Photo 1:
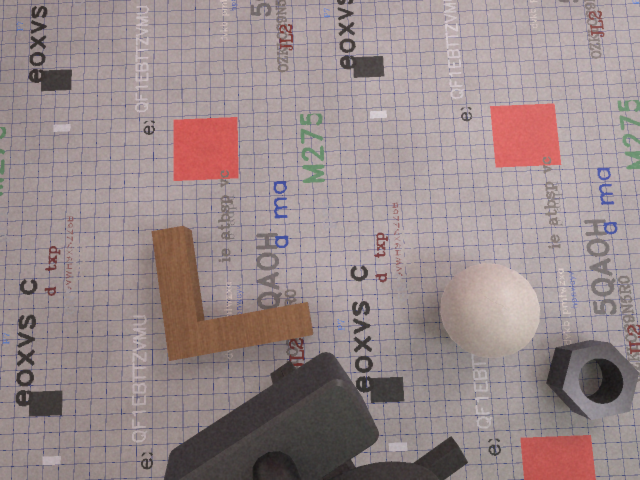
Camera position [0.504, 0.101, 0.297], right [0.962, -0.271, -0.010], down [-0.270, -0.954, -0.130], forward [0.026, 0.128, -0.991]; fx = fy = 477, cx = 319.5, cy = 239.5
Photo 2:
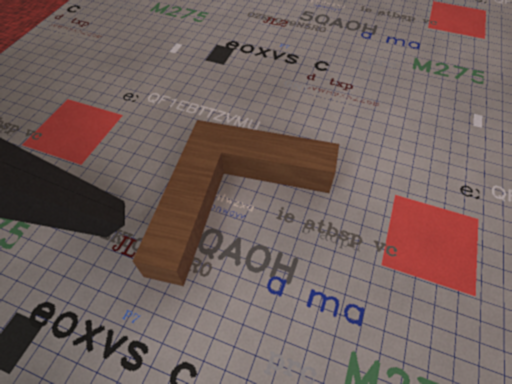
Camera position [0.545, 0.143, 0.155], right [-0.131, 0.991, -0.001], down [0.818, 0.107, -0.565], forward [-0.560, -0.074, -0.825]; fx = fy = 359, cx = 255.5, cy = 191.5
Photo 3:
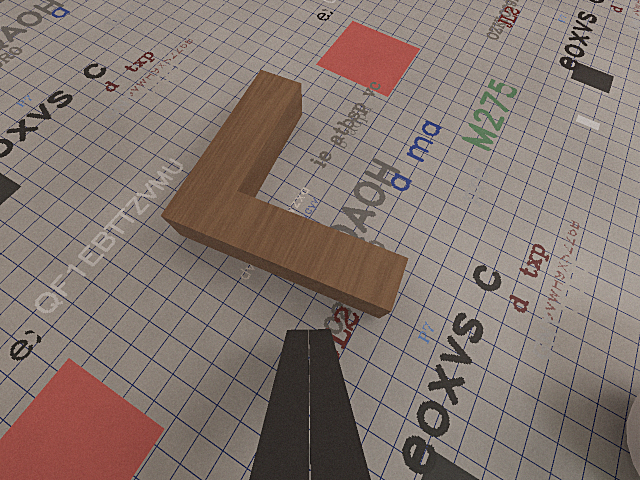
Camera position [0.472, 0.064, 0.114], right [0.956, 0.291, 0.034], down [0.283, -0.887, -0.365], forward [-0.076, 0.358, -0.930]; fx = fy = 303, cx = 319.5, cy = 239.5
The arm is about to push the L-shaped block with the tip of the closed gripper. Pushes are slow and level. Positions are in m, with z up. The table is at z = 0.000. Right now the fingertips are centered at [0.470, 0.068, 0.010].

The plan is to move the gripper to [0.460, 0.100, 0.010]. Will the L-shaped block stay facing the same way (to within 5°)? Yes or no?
No
